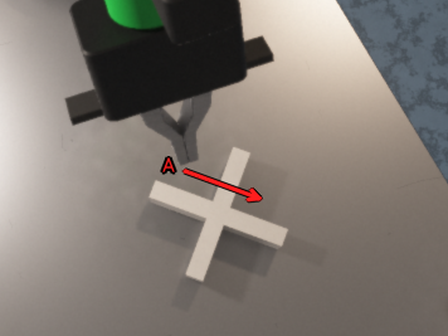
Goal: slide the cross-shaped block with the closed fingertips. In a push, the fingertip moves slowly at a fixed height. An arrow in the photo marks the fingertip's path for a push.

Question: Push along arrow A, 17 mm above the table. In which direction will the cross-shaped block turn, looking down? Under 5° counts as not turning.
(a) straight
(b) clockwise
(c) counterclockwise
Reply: b
